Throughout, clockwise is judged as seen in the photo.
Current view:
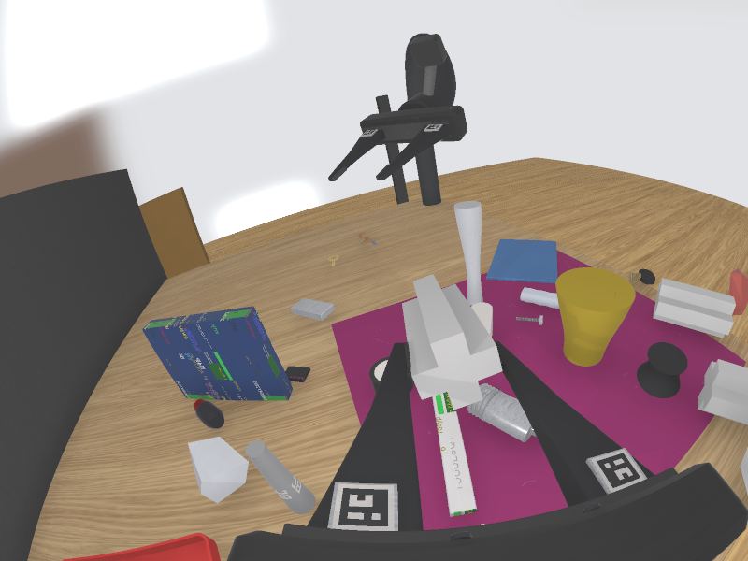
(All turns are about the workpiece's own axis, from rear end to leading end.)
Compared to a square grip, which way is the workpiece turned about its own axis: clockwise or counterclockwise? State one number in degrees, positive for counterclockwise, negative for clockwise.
+21

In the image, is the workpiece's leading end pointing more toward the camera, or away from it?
Away

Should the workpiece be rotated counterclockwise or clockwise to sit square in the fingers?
Clockwise
